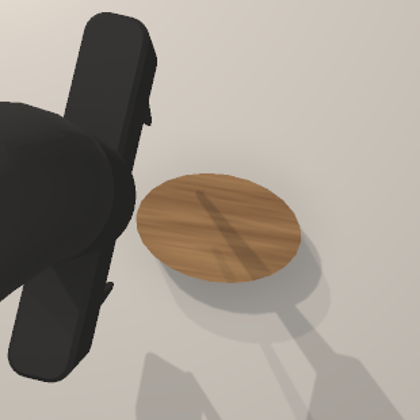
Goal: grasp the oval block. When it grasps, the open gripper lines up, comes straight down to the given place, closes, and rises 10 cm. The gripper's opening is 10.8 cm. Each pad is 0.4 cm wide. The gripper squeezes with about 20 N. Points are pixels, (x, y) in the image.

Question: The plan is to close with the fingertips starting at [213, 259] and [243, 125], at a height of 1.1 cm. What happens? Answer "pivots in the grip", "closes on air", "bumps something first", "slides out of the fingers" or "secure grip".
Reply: bumps something first
